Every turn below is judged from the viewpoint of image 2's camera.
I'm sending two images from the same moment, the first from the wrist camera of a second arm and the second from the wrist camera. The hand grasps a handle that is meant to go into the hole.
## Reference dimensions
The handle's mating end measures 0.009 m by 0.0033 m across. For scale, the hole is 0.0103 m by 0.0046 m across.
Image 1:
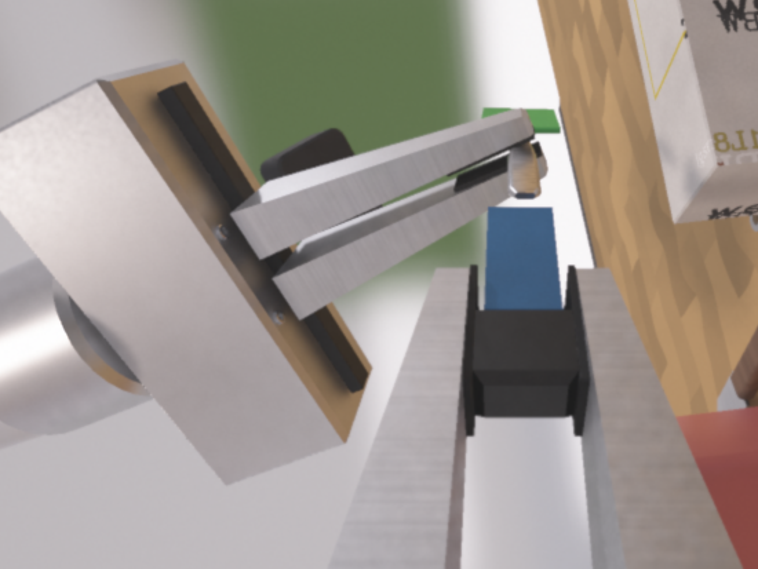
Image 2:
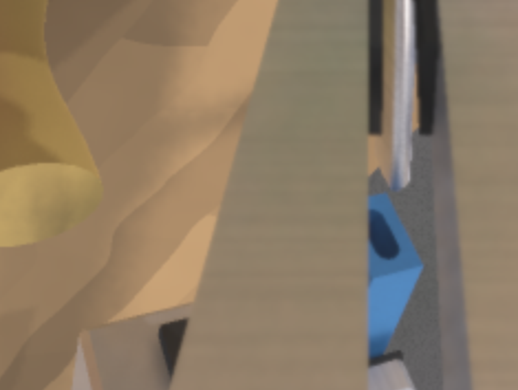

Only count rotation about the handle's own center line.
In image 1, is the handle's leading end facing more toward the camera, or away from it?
Toward
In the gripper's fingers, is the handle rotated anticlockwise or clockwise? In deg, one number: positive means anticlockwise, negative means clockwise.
24.4
